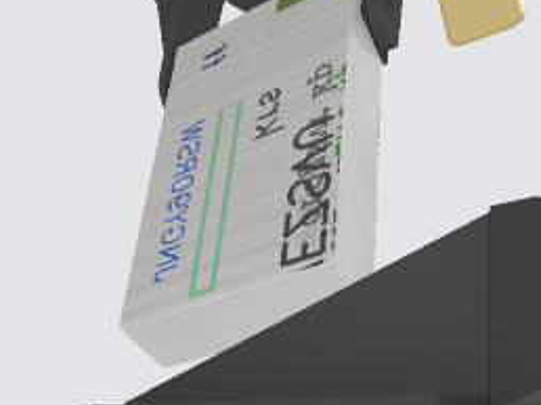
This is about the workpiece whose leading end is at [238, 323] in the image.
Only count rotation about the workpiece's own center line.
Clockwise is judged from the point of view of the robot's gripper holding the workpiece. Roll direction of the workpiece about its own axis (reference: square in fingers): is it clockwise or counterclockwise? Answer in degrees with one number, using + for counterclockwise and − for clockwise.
-4

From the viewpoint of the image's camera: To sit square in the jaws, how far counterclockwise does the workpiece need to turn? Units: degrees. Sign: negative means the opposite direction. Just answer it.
-4

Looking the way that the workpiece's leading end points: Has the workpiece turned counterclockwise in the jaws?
no

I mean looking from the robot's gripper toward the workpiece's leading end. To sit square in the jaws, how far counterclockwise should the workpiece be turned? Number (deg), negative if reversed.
4
